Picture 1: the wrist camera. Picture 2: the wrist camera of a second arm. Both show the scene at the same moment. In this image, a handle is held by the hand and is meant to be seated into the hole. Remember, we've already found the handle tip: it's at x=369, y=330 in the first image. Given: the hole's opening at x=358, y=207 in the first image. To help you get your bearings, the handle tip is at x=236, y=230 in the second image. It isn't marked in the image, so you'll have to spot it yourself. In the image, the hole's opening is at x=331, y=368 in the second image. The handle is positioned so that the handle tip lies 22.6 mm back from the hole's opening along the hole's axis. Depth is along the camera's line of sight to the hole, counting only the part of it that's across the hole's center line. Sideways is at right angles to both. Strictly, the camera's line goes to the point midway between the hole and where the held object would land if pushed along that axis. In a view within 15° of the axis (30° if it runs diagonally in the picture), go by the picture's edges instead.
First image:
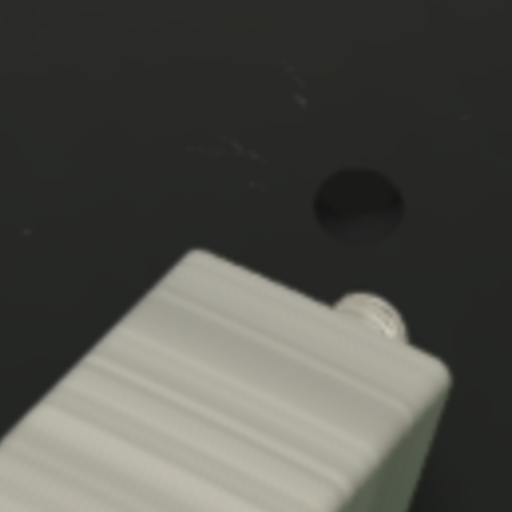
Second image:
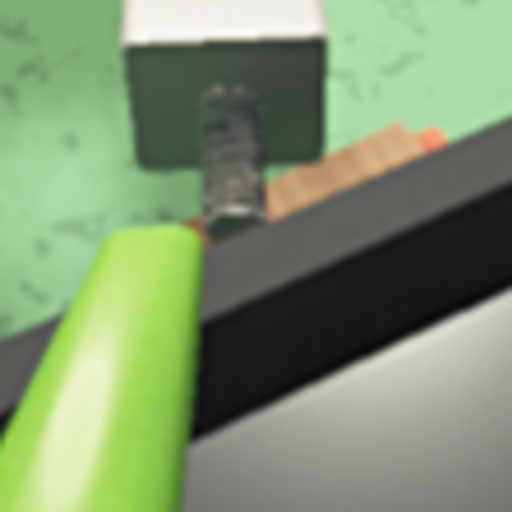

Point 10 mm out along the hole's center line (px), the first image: x=364, y=254
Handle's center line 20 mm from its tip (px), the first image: x=284, y=424
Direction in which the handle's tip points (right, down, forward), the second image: [0.08, 0.84, -0.54]
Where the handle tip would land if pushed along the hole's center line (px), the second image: x=331, y=373
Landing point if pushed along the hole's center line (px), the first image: x=356, y=215
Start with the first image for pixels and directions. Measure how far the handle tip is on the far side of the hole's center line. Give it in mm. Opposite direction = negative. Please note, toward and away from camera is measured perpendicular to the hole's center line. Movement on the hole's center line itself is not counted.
1.0
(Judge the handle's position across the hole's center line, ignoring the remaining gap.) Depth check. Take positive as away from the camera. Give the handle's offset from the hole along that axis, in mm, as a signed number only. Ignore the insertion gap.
+1.0
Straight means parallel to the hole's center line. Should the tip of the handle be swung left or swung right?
It should be swung left.
